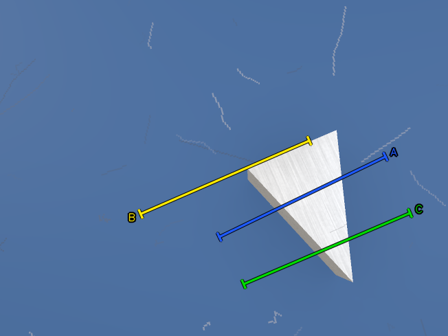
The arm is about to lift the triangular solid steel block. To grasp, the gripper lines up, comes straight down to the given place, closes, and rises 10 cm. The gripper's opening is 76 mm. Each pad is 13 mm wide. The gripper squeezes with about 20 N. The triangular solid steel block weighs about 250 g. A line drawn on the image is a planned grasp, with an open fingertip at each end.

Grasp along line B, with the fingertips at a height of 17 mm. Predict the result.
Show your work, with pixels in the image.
Open fingertips: [140, 213] and [309, 140]
Way in: a finger hits the triangular solid steel block at [323, 143].
Answer: A finger hits the triangular solid steel block on the way in.
